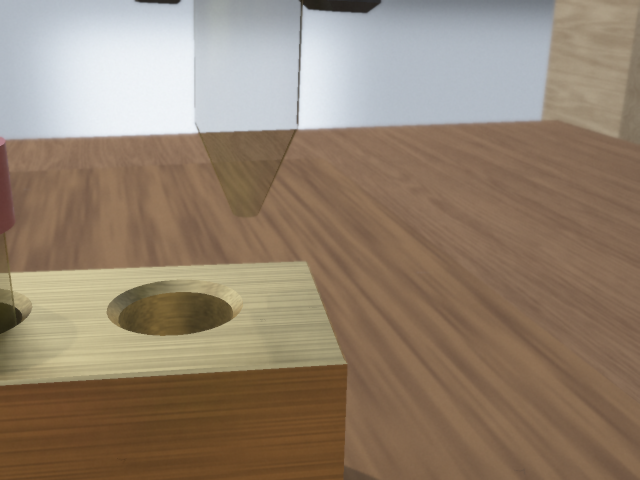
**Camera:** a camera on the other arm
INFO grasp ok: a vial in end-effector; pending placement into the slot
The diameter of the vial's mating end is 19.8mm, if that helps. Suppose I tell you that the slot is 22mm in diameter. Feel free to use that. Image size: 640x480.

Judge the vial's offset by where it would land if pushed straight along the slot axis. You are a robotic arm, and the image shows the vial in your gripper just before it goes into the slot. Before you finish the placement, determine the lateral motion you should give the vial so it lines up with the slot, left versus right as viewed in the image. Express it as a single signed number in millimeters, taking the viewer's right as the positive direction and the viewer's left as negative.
-14.1 mm
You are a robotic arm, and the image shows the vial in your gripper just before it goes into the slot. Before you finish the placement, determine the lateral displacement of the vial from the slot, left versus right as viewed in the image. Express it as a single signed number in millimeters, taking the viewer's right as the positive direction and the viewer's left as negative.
+14.1 mm
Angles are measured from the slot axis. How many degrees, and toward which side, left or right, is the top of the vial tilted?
2 degrees, right
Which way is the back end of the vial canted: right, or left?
It's canted right.
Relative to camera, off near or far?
Far
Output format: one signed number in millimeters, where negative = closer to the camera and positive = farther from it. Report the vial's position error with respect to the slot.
6.8
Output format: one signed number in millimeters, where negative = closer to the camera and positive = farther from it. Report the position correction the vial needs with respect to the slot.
-6.8
